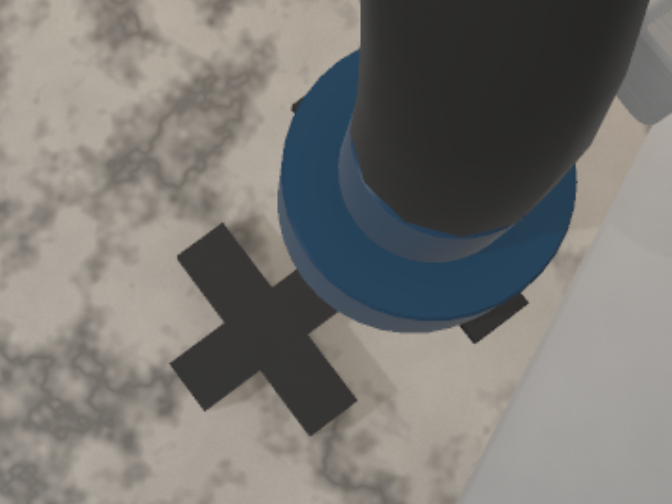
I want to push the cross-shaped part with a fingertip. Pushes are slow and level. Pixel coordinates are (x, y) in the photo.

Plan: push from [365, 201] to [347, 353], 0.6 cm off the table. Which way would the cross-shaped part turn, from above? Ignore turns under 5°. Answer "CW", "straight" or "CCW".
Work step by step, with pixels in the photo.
In the photo, it goes mostly down.
The center of mass is at [265, 329].
The push's line passes right of the center of mass.
Pushing down, right of the center of mass, turns it clockwise.
Answer: CW
